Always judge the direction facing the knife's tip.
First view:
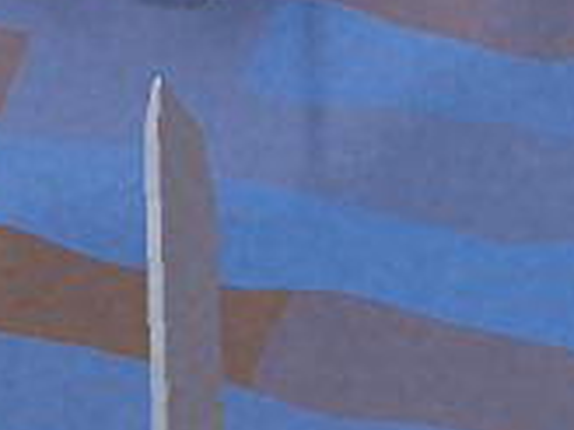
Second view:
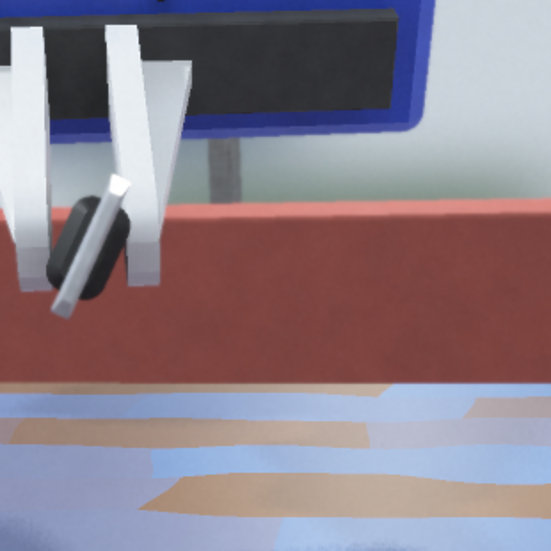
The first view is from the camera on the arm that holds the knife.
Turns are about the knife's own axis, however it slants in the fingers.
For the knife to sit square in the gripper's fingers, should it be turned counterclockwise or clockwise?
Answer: Counterclockwise
